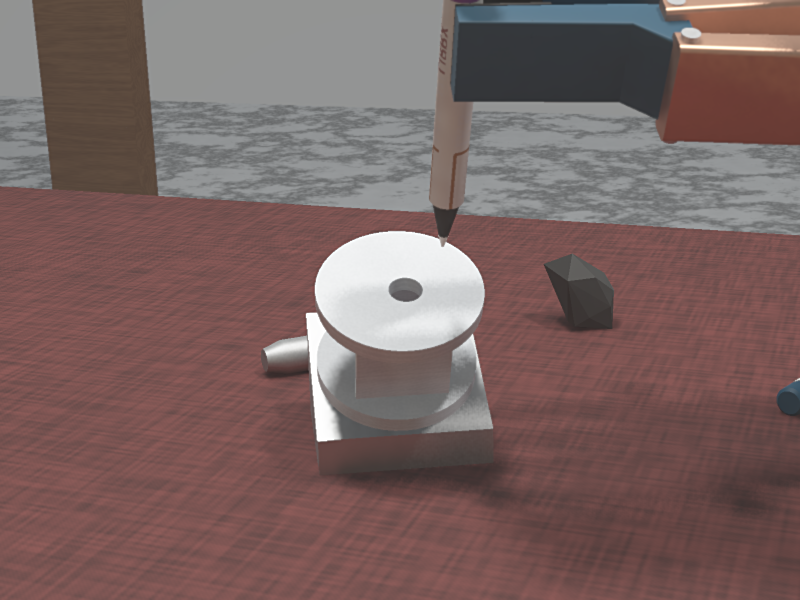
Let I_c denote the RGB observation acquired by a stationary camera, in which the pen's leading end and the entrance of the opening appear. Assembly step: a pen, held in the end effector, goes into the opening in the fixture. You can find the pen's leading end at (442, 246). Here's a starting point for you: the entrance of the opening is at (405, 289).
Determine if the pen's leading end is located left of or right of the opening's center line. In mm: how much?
right, 10.0 mm
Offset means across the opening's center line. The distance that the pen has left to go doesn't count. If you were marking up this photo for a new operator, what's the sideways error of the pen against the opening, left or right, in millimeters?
Right, 10.0 mm
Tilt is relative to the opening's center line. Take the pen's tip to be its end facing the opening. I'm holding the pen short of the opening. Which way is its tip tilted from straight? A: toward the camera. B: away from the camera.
A
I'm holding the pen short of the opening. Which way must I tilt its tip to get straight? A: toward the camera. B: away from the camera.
B
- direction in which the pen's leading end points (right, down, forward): [-0.04, 0.75, 0.66]
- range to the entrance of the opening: 37.8 cm
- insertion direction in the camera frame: [-0.03, 0.70, 0.71]
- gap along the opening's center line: 18.0 mm
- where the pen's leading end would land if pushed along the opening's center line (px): (439, 290)
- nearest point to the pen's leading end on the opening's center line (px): (407, 245)
